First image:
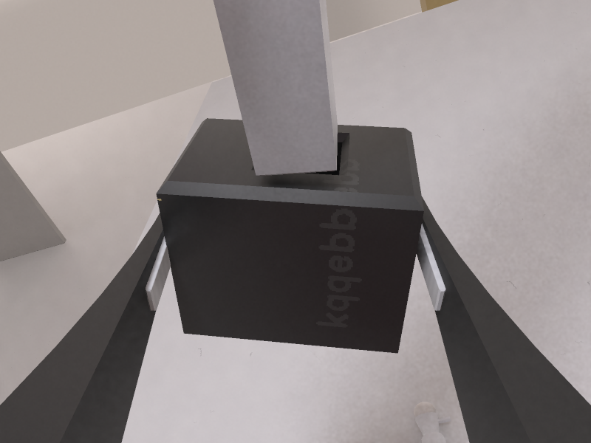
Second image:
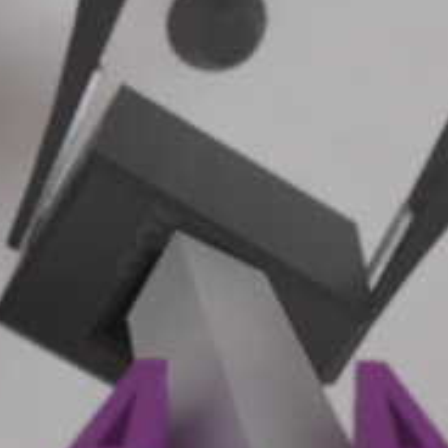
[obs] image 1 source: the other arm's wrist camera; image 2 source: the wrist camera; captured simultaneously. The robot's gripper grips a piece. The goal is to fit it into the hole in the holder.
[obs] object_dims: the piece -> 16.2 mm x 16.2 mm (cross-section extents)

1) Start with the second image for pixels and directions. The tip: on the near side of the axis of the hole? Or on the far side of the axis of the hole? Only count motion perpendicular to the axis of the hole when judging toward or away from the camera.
Near side

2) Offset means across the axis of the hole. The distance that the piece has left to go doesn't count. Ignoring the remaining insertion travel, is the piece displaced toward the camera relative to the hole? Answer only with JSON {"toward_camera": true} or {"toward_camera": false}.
{"toward_camera": true}

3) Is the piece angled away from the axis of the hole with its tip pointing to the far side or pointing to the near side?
Far side

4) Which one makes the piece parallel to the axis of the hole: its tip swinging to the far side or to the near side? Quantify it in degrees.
Near side, 4.8°
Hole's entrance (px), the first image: (303, 150)
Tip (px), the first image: (299, 152)
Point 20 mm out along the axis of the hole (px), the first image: (304, 63)
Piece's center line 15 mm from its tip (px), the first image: (288, 88)
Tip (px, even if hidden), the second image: (195, 293)
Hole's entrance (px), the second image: (169, 322)
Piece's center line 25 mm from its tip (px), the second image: (216, 357)
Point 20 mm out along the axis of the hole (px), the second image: (159, 381)
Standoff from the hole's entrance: 0.40 cm
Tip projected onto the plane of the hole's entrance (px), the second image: (196, 282)
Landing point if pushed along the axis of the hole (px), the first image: (299, 168)

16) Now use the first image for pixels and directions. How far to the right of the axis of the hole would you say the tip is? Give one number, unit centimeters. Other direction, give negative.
-0.10

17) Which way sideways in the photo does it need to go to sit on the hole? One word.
right
